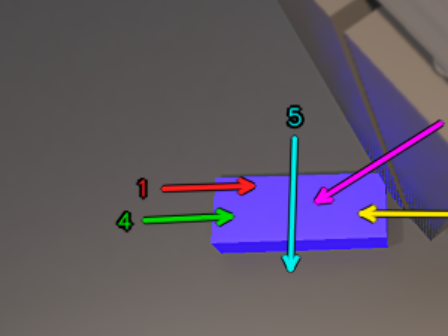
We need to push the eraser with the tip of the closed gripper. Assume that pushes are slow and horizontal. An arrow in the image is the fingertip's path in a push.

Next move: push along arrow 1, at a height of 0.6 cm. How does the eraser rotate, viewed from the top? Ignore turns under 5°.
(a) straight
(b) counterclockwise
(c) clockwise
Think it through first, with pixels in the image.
The push goes from (163, 188) to (252, 185).
In the image, it goes mostly right.
The center of mass is at (302, 213).
The push's line passes above the center of mass.
Pushing right, above the center of mass, turns it clockwise.
Answer: c
